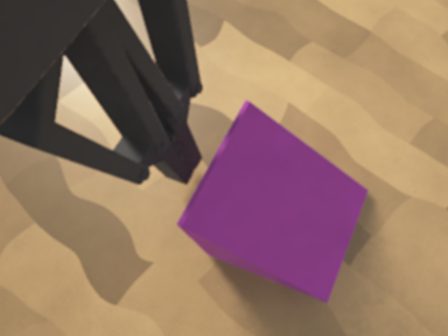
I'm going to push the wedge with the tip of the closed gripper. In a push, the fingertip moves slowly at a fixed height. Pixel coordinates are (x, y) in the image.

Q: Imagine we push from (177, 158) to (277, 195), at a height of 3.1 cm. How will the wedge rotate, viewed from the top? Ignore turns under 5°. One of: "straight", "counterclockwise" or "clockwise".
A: straight
